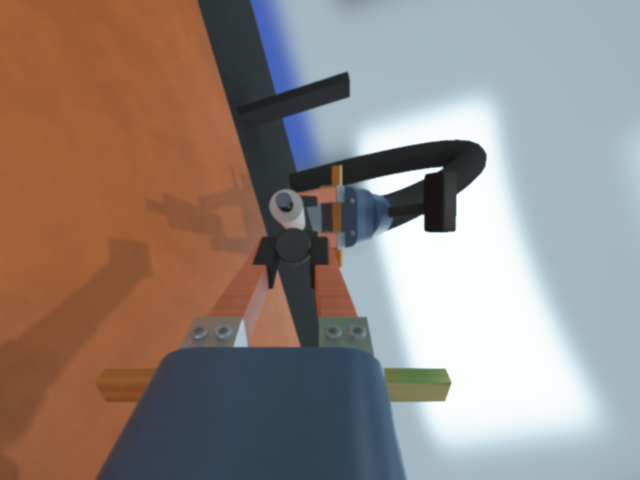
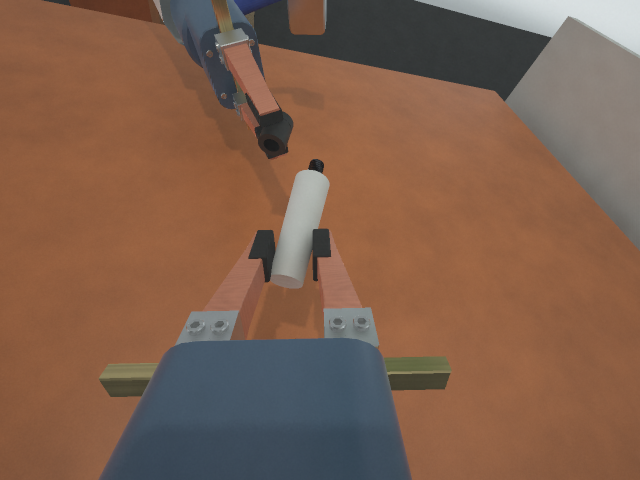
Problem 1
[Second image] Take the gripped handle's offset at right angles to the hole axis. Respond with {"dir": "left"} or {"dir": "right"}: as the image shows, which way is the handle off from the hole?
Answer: {"dir": "right"}
